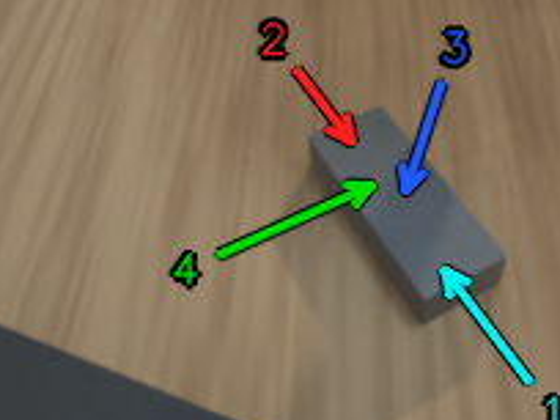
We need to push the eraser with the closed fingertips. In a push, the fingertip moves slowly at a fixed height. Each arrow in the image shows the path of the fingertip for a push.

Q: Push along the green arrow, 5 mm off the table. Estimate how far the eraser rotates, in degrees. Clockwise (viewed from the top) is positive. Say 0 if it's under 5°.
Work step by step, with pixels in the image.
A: The push goes from (220, 254) to (371, 185).
In the image, it goes mostly right.
The center of mass is at (399, 206).
The push's line passes above the center of mass.
Pushing right, above the center of mass, turns it clockwise.
Answer: 26
